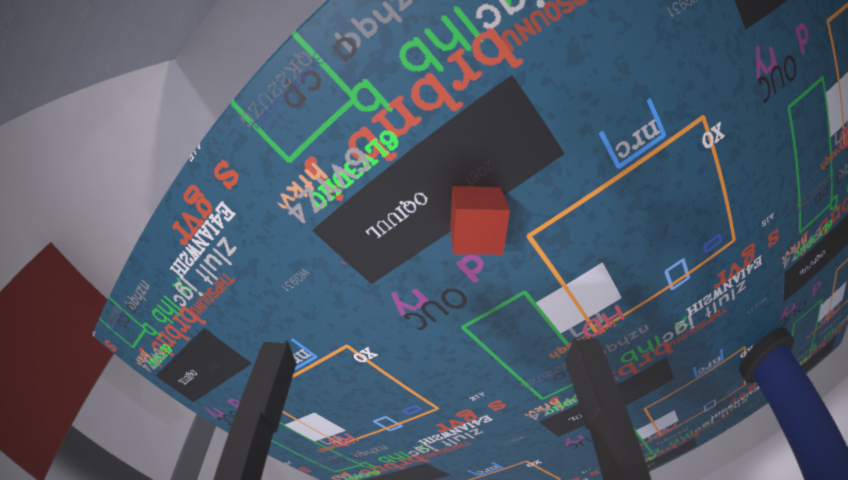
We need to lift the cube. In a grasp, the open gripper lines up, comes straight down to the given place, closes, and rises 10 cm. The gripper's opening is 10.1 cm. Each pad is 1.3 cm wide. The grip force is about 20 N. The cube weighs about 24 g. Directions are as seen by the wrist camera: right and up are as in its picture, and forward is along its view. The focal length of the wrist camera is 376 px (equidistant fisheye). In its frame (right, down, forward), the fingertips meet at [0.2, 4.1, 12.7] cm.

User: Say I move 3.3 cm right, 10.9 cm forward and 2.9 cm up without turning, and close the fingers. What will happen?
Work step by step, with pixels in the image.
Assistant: Open fingertips: [400, 258] and [556, 256]
Their height above the table: 1.7 cm
Way in: clear.
Between the pads: nothing. They close 0.4 cm to the side of it.
Answer: The fingers miss it, and close on air.

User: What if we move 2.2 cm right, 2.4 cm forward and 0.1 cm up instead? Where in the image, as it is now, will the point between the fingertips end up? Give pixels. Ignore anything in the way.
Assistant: [482, 334]

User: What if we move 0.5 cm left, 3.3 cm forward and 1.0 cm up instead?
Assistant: [418, 311]

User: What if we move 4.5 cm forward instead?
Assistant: [429, 326]

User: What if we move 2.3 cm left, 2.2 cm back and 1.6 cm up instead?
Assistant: [352, 324]

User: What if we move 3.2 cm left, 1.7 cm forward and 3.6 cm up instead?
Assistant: [347, 250]

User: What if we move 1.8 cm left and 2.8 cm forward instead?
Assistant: [387, 335]

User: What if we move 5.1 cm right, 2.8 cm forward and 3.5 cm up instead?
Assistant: [547, 253]
